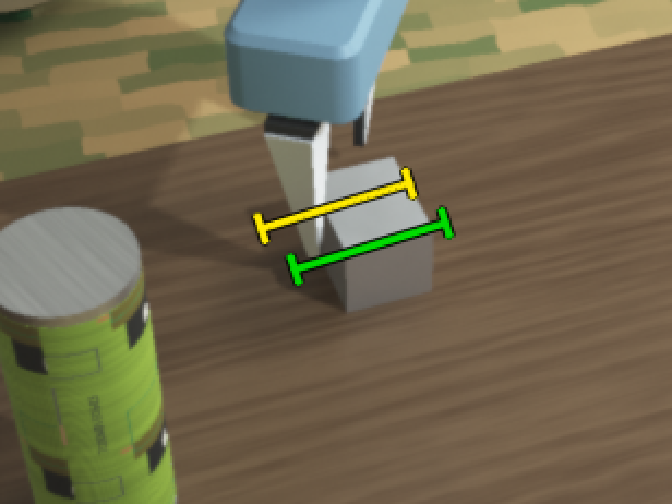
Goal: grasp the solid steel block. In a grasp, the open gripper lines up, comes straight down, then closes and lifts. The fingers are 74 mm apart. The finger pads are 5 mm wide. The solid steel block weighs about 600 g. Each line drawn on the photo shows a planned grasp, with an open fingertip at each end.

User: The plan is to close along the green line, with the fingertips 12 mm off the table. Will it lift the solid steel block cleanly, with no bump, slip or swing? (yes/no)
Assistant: yes
